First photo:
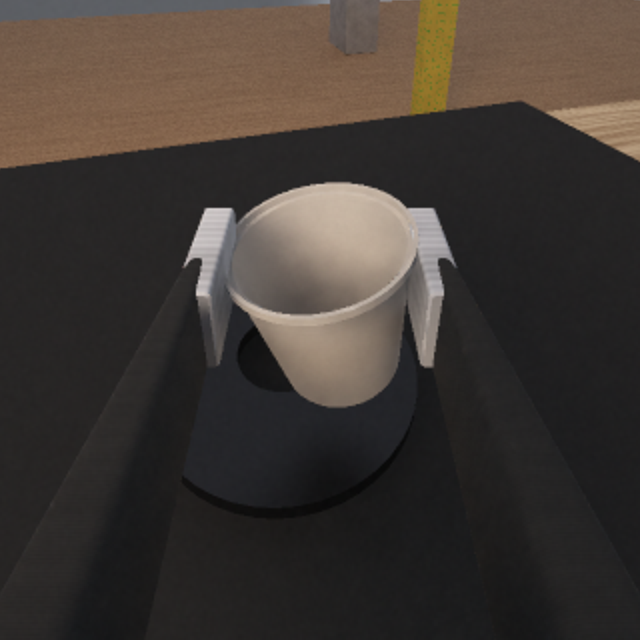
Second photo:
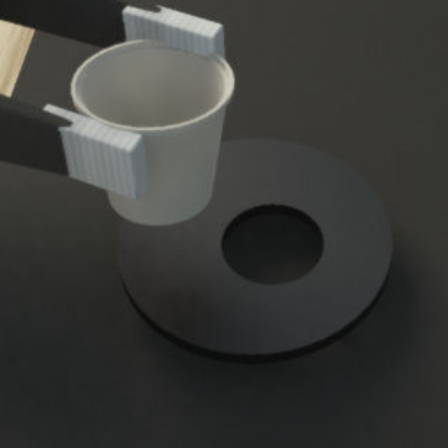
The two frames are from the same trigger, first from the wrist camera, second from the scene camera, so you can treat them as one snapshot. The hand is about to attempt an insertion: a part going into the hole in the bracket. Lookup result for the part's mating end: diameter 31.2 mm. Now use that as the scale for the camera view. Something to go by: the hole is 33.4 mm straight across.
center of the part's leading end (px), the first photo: (341, 352)
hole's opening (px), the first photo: (284, 350)
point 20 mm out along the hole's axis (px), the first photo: (282, 308)
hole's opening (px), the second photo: (272, 243)
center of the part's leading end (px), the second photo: (160, 191)
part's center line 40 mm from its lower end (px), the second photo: (153, 82)
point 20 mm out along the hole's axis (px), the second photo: (271, 203)
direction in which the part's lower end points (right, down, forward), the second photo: [-0.01, 0.80, 0.60]
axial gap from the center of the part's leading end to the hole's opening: 31.6 mm
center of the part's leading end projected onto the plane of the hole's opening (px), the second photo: (168, 256)
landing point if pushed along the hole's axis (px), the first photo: (339, 426)
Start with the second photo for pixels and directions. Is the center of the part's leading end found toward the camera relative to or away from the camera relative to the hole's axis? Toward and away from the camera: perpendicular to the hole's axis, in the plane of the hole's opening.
toward
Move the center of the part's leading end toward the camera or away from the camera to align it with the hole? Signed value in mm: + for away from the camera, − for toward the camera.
2.0
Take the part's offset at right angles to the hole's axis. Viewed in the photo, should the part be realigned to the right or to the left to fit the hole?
Right
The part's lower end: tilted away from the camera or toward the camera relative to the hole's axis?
toward
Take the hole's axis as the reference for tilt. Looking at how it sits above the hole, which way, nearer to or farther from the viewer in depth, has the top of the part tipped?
Away from the viewer
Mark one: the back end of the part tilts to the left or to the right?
right
